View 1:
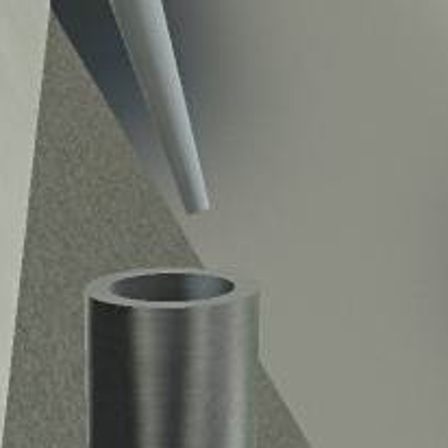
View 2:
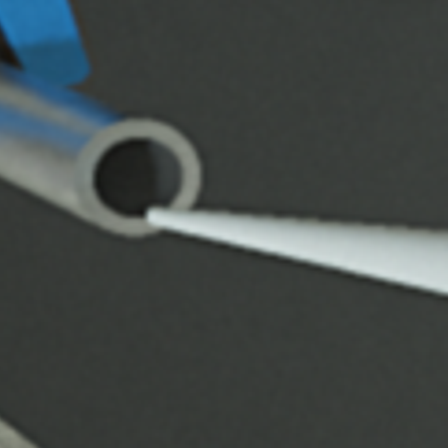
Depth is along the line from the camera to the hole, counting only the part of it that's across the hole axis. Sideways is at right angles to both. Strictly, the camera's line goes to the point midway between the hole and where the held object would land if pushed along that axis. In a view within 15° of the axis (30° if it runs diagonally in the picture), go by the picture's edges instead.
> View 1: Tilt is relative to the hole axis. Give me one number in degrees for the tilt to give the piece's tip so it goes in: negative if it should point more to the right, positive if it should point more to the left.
+17°
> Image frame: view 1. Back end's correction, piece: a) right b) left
a
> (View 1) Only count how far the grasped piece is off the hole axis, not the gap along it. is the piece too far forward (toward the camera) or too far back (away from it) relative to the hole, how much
too far back, 2 mm
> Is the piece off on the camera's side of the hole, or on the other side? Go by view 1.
the other side
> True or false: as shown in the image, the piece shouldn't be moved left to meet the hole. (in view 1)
False
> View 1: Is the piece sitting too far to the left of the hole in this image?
No
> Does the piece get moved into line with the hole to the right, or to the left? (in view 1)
left
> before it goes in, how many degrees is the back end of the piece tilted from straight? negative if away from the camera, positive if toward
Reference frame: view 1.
-2°
